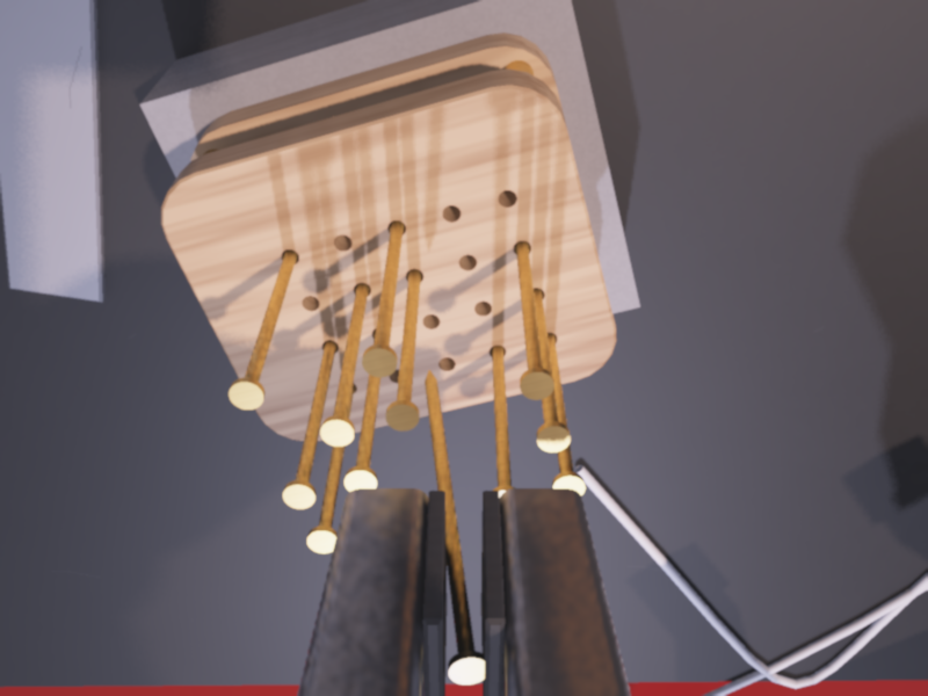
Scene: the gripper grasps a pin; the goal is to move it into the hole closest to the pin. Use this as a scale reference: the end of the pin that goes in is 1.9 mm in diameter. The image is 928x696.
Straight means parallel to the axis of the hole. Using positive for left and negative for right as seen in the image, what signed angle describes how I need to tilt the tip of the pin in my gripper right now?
-6°

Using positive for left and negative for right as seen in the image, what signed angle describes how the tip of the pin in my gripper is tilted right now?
6°

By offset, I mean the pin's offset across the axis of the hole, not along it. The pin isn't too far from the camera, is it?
Yes, it is.

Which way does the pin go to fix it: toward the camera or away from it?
Toward the camera, 1.2 mm.

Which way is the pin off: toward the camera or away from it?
Away from the camera, 1.2 mm.
